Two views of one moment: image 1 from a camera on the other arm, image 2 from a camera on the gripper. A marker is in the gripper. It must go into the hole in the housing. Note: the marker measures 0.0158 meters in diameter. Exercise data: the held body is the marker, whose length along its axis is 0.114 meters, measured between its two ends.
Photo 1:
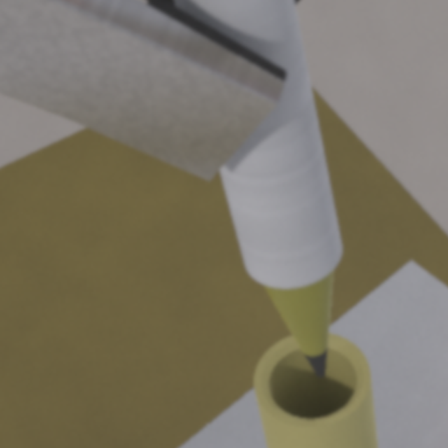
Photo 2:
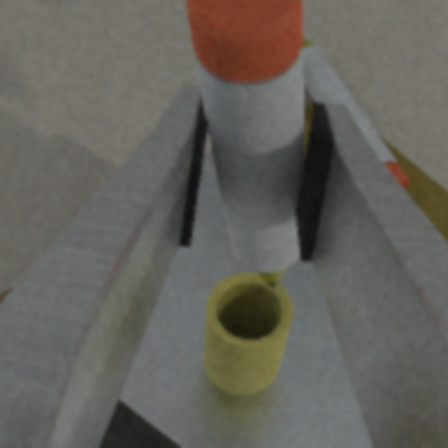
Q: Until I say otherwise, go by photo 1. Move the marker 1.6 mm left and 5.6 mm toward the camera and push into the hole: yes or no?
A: No. That move goes the wrong way. Tilt the marker's top 3 degrees right and 8 degrees toward the camera, pivoting on its leading end. Shift the marker 1.6 mm left and 5.6 mm away from the camera. Then slide it straight in.

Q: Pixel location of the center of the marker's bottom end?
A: [321, 373]

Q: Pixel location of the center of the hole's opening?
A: [312, 378]

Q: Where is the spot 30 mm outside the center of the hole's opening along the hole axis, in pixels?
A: [295, 274]

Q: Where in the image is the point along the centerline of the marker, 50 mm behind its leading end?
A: [269, 150]

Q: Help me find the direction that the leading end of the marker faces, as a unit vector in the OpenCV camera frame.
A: [0.08, 0.65, 0.76]

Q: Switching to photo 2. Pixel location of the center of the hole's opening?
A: [249, 309]

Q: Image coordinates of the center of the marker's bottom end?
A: [272, 284]

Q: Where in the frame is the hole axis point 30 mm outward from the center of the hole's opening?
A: [257, 256]

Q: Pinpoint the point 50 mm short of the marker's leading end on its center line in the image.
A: [263, 197]

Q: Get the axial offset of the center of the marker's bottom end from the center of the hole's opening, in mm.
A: 8.7 mm

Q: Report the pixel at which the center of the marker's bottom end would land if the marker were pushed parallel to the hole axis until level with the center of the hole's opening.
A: [269, 298]

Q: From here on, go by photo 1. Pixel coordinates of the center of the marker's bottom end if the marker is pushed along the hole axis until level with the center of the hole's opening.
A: [325, 401]

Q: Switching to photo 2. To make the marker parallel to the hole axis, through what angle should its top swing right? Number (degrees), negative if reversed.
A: 6

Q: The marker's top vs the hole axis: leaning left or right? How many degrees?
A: left, 6 degrees
